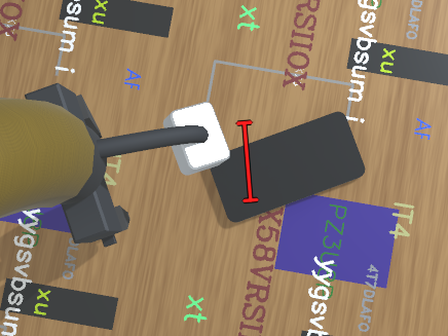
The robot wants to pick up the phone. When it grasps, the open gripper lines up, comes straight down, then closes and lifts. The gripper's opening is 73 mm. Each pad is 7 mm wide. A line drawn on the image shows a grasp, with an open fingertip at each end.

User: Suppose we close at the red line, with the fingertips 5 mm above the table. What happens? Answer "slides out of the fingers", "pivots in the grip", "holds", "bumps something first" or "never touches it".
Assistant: bumps something first
